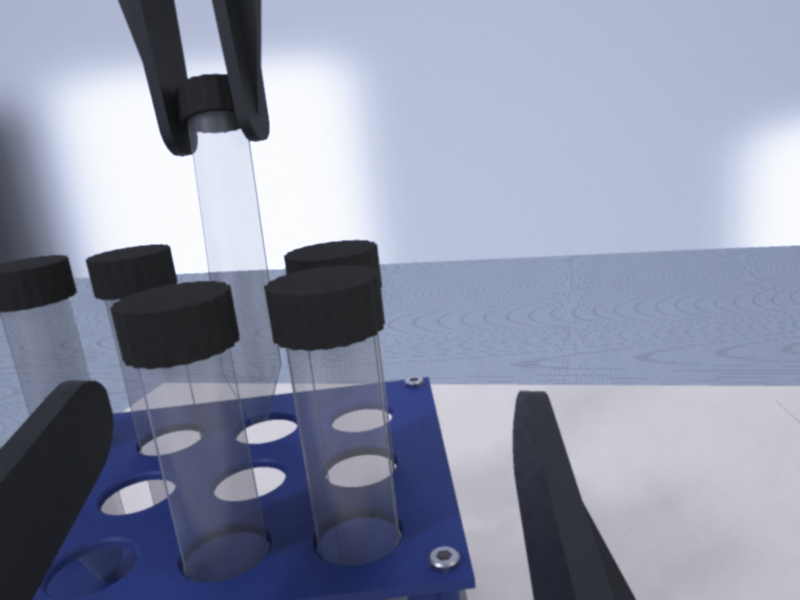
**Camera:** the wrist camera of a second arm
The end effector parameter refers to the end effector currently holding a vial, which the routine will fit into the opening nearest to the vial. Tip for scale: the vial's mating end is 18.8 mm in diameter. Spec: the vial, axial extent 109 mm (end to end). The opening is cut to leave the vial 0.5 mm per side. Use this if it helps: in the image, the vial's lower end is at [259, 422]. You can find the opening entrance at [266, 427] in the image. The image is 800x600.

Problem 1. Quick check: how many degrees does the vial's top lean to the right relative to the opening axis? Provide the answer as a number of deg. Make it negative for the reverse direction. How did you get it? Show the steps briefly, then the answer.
Lower end at [259, 422]
50 mm back along its center line: [238, 267]
If it were straight, that would be at [232, 270]
The difference has a component of 6.4 px to the right
At about 3.32 px/mm, that's 6.4 / 3.32 = 1.9 mm
Its top leans asin(1.9 / 50) = 2° that way, so its lower end points to the left
Final answer: 2
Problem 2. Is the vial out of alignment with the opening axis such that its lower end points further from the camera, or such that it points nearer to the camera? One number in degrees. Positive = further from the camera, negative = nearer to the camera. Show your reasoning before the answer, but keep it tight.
If it were straight, the vial would be seen about 65° from end-on
It's seen about 84° from end-on
Its top leans 84 - 65 = 19° further from the camera, so its lower end points nearer to the camera
Final answer: -19
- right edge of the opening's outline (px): [297, 420]
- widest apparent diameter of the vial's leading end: 15 px
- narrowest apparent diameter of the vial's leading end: 2 px
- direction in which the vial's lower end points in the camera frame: [0.15, 0.99, -0.05]
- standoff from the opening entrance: 1.9 mm
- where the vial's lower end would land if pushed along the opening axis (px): [260, 427]
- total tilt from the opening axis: 19 degrees
